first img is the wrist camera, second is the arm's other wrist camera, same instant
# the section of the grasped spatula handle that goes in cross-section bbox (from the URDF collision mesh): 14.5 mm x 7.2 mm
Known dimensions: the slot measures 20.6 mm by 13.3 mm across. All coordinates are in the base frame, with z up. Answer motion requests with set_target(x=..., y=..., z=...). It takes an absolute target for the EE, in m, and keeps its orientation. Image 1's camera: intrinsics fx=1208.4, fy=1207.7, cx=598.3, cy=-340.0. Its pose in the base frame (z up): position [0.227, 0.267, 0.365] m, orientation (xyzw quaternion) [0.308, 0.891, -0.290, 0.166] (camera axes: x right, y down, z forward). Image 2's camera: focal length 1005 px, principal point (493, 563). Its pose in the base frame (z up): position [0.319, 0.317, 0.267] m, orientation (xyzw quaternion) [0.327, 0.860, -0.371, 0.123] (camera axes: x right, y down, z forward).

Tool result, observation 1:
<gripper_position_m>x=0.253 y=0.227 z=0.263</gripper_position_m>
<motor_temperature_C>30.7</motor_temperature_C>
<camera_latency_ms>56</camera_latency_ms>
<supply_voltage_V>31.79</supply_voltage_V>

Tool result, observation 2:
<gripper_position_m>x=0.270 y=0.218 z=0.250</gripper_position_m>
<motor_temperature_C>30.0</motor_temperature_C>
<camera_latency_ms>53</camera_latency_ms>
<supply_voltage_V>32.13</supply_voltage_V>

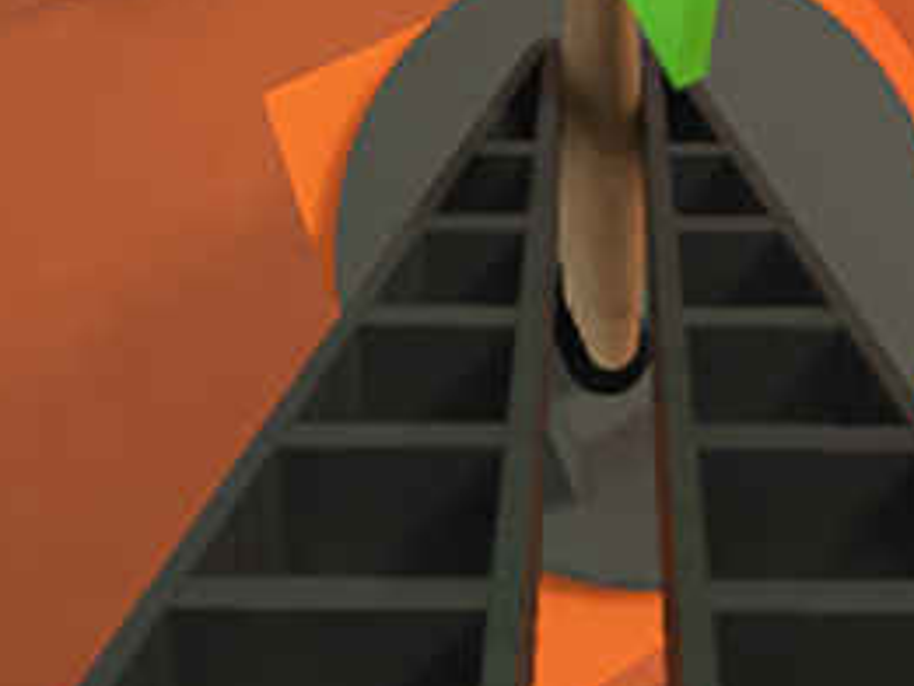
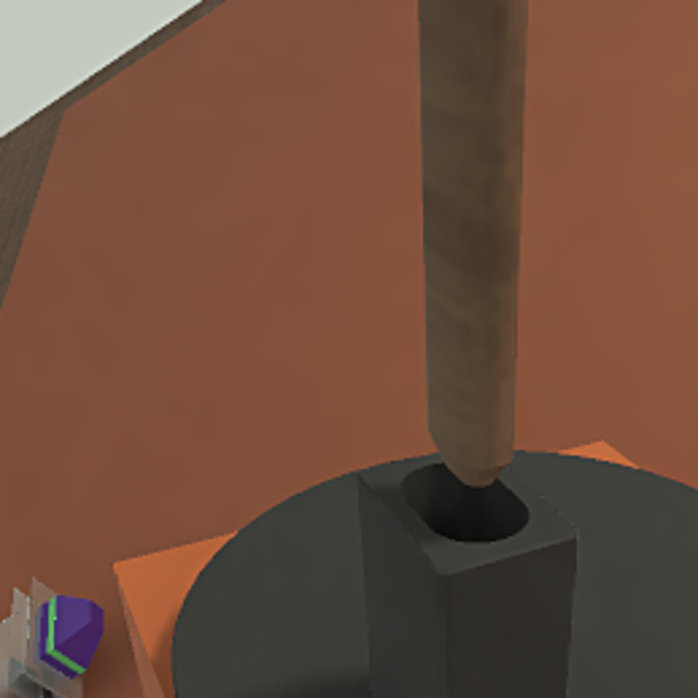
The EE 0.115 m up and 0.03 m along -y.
set_target(x=0.270, y=0.188, z=0.365)

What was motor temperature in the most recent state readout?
30.0 C

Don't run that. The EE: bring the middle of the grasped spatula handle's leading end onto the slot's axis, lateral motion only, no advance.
set_target(x=0.270, y=0.216, z=0.250)
